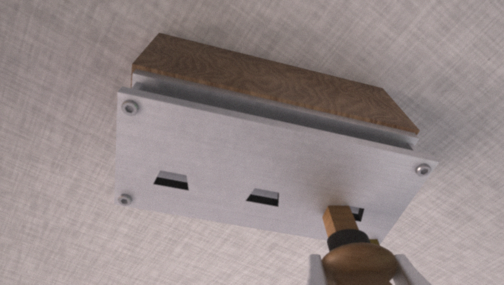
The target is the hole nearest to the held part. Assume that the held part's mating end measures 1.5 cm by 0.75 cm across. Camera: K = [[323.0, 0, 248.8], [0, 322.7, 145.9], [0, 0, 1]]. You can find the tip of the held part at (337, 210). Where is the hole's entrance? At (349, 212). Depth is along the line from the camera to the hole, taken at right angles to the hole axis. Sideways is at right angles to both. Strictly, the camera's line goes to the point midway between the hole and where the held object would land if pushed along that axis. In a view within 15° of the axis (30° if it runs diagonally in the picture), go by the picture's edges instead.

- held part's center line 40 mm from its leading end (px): (360, 276)
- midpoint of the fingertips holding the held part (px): (354, 262)
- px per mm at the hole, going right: 2.0
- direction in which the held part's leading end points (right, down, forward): [0.00, -0.50, 0.87]
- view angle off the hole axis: 48°
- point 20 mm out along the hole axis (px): (360, 243)
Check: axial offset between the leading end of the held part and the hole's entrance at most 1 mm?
yes
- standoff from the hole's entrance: 0.4 mm
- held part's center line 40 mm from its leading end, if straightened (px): (360, 280)
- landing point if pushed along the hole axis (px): (337, 210)
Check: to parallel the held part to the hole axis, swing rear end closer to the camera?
no
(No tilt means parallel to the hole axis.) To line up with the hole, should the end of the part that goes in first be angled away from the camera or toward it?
toward
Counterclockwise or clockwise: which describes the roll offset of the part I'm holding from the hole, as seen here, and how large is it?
Counterclockwise, 14°.
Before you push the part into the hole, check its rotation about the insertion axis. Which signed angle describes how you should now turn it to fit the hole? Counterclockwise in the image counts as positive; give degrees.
-14°
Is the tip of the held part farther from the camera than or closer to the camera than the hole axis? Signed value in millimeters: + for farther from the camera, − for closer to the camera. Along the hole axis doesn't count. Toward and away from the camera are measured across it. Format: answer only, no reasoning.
-4.4
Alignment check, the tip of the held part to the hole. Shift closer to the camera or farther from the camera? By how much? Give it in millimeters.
farther, 4.4 mm
